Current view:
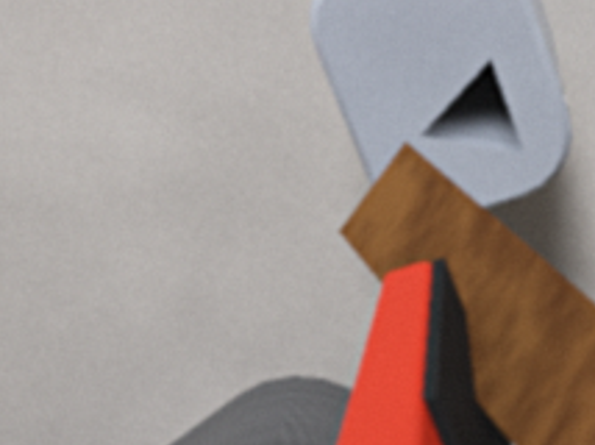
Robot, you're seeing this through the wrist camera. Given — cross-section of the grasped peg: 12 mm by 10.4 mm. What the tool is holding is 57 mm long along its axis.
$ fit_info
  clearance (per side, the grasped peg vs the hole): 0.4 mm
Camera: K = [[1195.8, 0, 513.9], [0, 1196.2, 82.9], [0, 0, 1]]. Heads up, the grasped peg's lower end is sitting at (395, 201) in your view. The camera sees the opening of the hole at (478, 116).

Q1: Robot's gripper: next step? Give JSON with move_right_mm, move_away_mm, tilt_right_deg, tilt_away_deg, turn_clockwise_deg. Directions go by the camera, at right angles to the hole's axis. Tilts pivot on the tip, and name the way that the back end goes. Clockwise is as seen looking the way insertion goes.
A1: {"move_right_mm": 8.7, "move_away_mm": -3.7, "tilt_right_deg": -23, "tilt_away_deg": 5, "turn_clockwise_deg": 0}
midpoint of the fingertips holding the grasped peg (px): (563, 316)
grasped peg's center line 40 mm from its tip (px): (567, 374)
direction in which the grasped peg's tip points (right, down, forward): [-0.43, -0.26, 0.87]
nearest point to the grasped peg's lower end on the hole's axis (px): (478, 176)
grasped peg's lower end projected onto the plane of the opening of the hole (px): (405, 139)
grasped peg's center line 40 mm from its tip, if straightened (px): (361, 421)
